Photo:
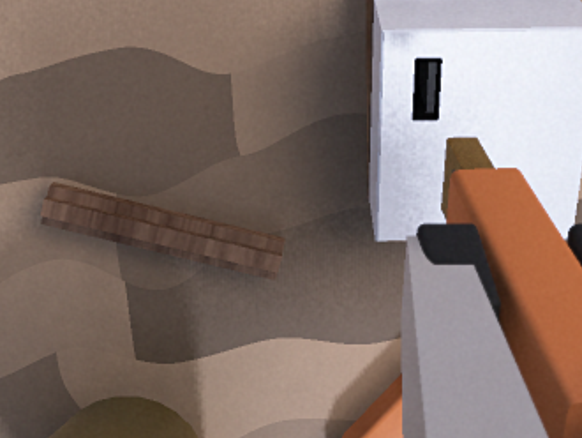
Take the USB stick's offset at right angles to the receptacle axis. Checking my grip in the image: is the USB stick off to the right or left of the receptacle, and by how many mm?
Right, 0.9 mm

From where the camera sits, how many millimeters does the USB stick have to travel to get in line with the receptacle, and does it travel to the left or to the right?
0.9 mm, to the left

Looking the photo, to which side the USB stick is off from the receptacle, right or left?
Right

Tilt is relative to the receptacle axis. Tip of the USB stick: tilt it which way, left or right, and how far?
5° to the right

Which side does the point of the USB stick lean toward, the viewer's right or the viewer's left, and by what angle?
The viewer's left, 5°

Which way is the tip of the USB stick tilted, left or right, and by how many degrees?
Left, 5 degrees

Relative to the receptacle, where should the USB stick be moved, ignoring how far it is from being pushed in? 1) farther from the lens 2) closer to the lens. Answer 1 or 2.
1
